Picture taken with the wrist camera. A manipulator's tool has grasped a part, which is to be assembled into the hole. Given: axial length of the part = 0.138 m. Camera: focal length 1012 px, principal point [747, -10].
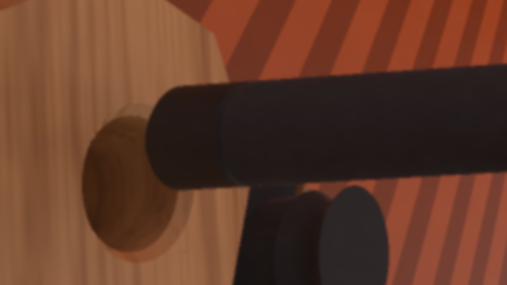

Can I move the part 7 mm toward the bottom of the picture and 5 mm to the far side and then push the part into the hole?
No. Swing the part's back end 3 degrees toward the top of the picture, pivoting on its leading end. Then make that move, and push it straight in.
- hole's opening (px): [142, 181]
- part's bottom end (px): [177, 138]
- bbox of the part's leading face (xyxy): [145, 92, 207, 184]
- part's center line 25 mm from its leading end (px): [316, 129]
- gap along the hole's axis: 11 mm
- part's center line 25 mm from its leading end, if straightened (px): [315, 120]
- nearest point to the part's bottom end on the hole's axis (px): [201, 174]
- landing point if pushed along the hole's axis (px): [117, 145]
